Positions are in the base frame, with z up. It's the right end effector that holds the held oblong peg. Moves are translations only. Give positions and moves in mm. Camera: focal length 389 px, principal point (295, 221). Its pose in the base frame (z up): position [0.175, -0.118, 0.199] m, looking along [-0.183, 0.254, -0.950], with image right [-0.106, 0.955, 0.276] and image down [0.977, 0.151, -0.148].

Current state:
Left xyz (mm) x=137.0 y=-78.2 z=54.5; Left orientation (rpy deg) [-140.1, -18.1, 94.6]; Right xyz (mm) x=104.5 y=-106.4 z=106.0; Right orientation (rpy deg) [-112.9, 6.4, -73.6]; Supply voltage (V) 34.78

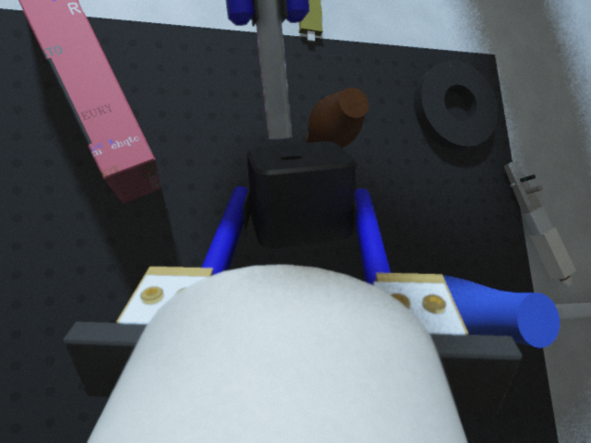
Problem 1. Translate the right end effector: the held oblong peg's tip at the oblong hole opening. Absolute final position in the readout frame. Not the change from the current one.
x=103.1 y=-98.5 z=88.6
